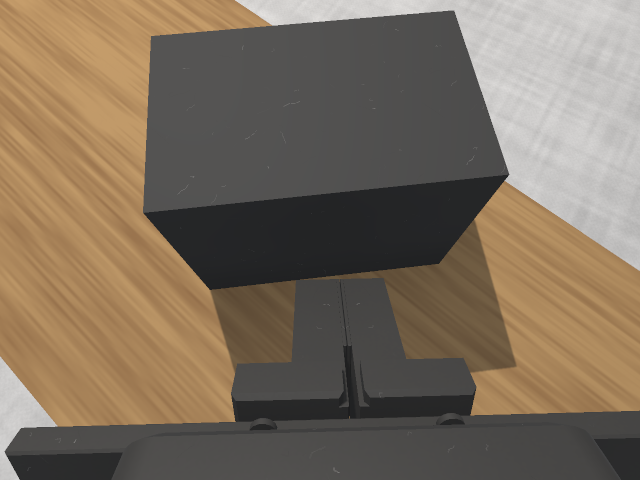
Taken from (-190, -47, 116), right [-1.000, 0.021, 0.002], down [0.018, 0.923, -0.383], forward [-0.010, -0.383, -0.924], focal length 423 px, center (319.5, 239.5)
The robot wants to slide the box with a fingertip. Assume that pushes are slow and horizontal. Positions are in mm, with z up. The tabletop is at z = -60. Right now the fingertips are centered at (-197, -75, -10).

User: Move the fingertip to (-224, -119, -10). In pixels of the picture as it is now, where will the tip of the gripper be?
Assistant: (414, 184)

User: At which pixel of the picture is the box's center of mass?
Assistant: (316, 167)

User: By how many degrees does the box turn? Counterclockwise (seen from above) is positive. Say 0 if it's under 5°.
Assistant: 22
